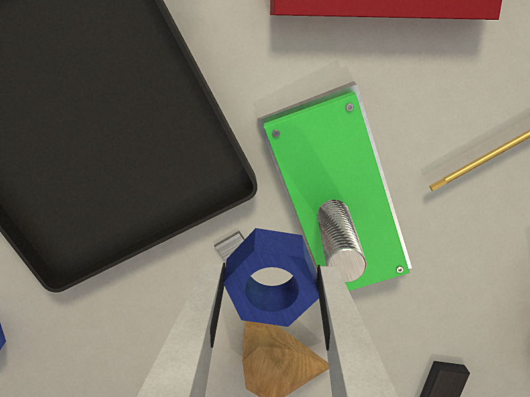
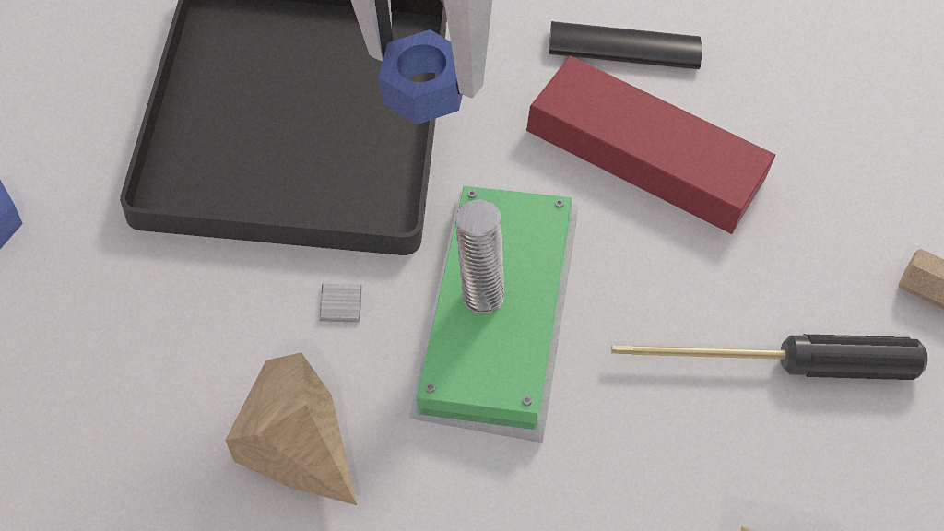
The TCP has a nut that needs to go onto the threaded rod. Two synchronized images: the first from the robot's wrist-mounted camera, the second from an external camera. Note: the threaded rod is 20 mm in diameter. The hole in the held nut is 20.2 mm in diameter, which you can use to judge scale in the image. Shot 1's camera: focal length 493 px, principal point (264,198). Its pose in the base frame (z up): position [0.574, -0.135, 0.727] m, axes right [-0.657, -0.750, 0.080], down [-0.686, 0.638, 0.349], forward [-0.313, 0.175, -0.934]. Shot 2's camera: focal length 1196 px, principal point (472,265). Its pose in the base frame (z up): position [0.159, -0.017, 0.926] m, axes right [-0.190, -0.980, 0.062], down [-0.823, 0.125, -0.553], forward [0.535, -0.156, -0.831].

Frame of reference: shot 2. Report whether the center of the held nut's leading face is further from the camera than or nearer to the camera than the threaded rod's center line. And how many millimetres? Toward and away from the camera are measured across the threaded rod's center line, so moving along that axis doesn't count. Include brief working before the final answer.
Shot 2: leading end at (425,90), threaded rod at (477,216)
Shot 1: leading end at (271,265), threaded rod at (346,266)
Let g be the gap along the axis, d the offset away from shot 2's camera, and s the offset to the right in shot 2
s ≈ -17.2 mm
In shot 2 it looks 54.1 mm out along the axis: 0.6 g + 0.8 d + 0.02 s = 54.1
In shot 1 it looks -7.2 mm out along the axis: 0.52 g - 0.81 d - 0.28 s = -7.2
Solving: g = 38.2 mm, d = 39.4 mm
Answer: 39.4 mm further

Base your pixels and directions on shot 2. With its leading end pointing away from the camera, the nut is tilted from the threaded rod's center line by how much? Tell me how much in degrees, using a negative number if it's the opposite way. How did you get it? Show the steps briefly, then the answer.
Leading end at (425,90)
10 mm back along its center line: (423,74)
If it were straight, that would be at (423,73)
The difference has a component of 0.8 px nearer to the camera
At about 1.77 px/mm, that's 0.8 / 1.77 = 0.5 mm
Its tail end leans asin(0.5 / 10) = 3° that way, so its leading end points further from the camera
Answer: 3
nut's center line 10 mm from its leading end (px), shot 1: (271,279)
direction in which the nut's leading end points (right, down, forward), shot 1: [0.01, -0.43, 0.90]
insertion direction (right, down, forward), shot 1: [0.02, -0.39, 0.92]
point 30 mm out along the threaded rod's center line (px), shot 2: (474,172)
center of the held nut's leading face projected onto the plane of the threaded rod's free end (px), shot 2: (432,149)
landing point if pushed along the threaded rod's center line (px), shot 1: (272,224)
